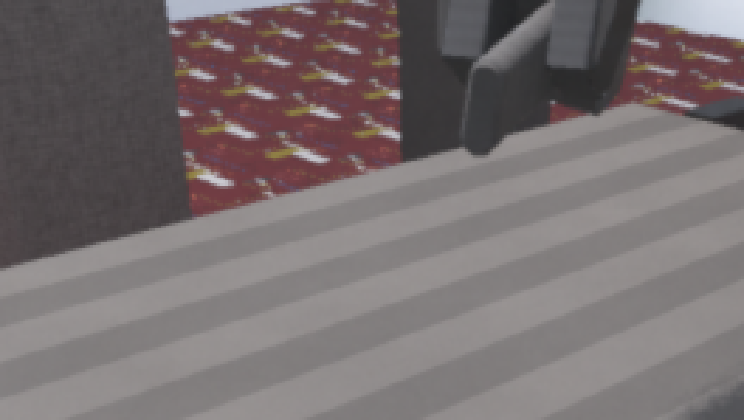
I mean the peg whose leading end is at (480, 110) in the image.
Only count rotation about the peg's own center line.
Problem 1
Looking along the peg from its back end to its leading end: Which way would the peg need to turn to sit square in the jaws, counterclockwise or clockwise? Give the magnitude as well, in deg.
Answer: 10 degrees clockwise

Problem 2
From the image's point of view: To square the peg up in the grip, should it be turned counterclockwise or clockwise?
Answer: Counterclockwise
